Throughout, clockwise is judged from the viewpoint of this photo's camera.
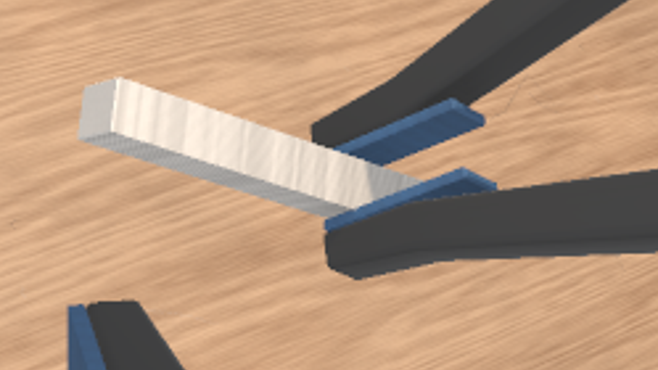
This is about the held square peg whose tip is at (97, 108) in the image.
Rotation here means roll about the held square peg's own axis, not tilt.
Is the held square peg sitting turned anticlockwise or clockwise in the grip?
Clockwise
